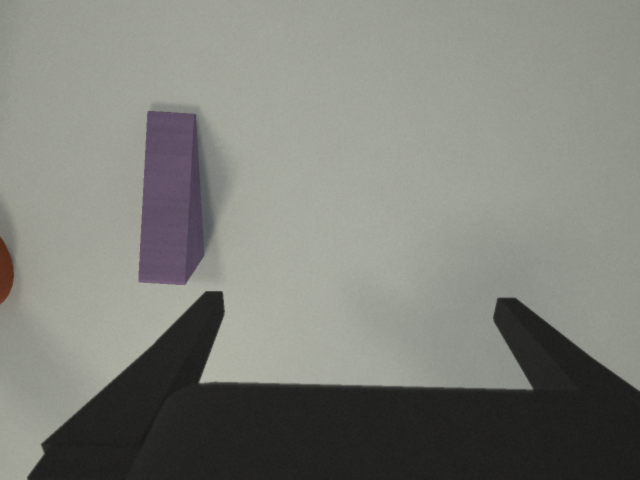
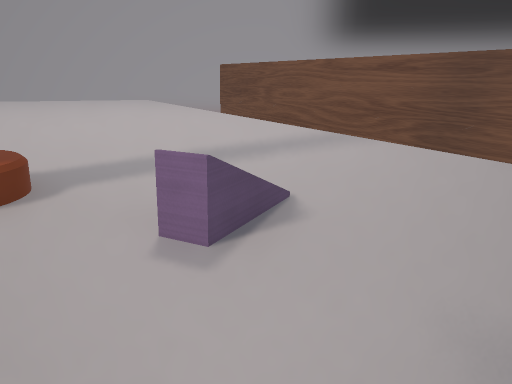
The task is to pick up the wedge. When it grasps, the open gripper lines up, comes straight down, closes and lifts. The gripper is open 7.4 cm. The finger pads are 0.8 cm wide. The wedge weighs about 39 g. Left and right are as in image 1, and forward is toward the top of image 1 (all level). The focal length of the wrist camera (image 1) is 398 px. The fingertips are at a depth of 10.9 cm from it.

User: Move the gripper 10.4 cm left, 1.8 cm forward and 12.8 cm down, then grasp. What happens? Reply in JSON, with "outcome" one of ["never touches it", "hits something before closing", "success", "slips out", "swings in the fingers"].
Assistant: {"outcome": "success"}

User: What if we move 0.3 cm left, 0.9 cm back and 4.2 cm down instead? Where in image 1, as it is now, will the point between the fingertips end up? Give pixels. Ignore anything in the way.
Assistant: (343, 265)

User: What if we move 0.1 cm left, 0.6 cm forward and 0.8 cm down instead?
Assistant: (354, 273)

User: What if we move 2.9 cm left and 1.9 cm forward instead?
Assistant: (249, 240)

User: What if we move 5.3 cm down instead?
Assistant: (349, 231)
